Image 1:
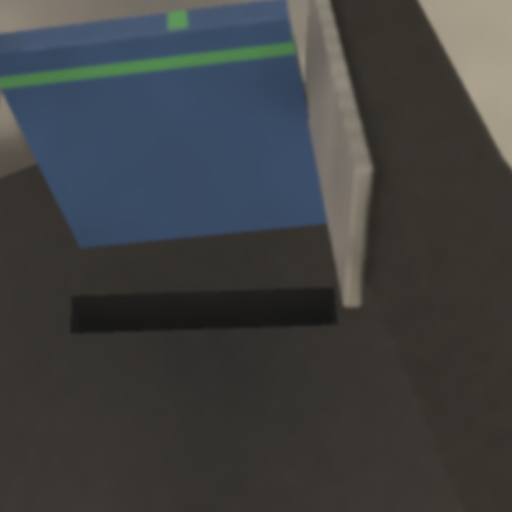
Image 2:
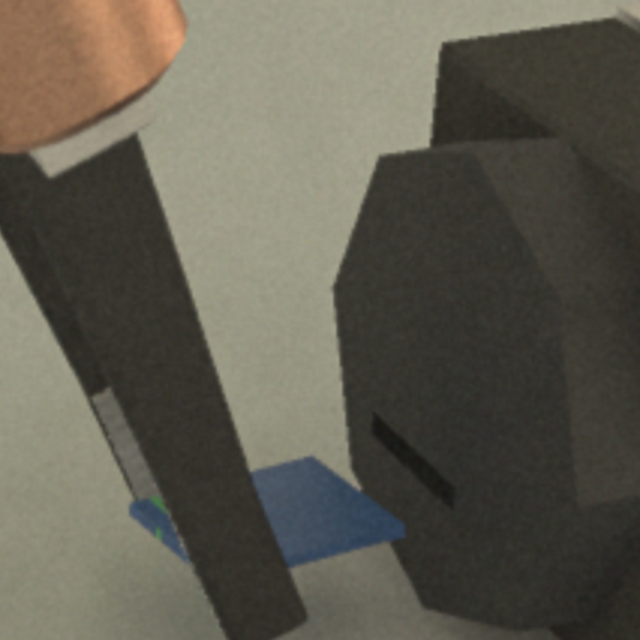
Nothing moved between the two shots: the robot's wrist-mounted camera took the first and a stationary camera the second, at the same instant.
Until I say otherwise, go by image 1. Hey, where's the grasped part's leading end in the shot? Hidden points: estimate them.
[203, 226]

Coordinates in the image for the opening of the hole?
[202, 310]

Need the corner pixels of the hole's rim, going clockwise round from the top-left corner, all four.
[71, 295], [334, 286], [338, 325], [69, 333]

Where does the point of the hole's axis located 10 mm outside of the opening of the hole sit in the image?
[197, 262]

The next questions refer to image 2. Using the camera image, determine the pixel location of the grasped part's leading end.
[358, 495]

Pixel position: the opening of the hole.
[411, 460]

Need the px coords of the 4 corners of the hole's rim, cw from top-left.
[372, 410], [455, 488], [452, 512], [370, 433]

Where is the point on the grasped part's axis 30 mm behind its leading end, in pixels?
[183, 542]

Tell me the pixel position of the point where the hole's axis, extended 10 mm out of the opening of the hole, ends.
[350, 471]

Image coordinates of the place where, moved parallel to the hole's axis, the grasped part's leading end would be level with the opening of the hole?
[407, 486]

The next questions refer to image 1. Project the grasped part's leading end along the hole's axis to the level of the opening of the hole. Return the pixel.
[207, 265]

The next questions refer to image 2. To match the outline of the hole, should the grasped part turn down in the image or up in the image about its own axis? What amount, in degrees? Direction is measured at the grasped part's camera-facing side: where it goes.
0°

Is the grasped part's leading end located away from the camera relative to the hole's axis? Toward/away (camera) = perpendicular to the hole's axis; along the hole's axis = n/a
yes

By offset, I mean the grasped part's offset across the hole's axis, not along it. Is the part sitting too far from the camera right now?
Yes

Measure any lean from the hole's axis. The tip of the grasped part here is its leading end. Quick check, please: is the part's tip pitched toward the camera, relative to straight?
No

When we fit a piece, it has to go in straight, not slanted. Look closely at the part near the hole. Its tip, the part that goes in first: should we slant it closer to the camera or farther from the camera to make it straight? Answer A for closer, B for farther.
A

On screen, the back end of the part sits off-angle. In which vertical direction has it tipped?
Down

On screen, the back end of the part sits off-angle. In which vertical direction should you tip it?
Up

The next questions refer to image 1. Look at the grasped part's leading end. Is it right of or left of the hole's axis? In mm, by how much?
right, 1 mm

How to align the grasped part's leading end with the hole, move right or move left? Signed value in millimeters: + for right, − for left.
-1
